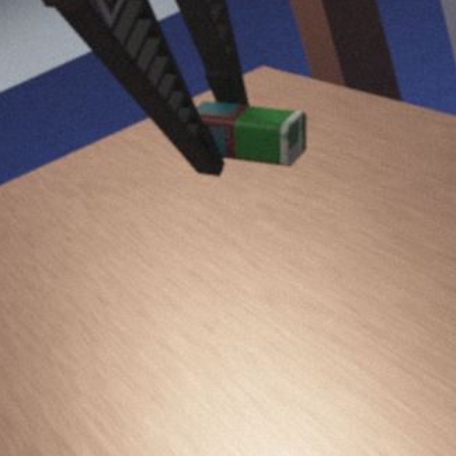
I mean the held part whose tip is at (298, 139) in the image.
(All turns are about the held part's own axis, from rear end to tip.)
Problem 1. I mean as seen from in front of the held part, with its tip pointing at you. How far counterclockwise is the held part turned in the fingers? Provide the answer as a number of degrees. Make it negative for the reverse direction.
-30

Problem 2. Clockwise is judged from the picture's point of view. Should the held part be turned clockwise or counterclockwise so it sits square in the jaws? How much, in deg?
30° counterclockwise

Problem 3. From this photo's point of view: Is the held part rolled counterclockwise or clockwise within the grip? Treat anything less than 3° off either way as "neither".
clockwise

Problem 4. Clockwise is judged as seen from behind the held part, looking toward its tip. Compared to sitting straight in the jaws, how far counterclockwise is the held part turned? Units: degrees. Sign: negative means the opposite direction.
30
